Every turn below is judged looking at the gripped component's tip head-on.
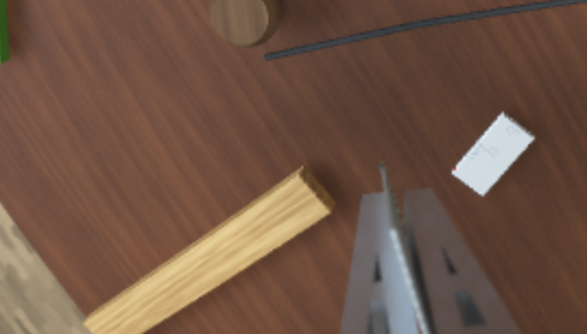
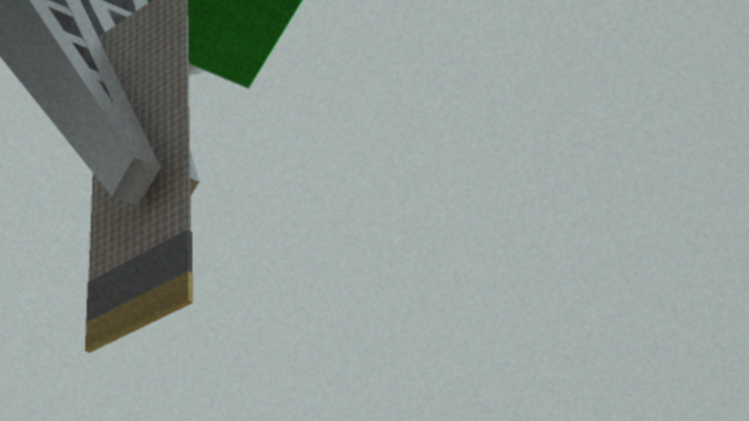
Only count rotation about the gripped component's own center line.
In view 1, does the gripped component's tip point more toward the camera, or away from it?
Away
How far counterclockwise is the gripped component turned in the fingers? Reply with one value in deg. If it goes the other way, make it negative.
-12.9
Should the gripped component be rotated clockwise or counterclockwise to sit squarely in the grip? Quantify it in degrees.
12.9° counterclockwise
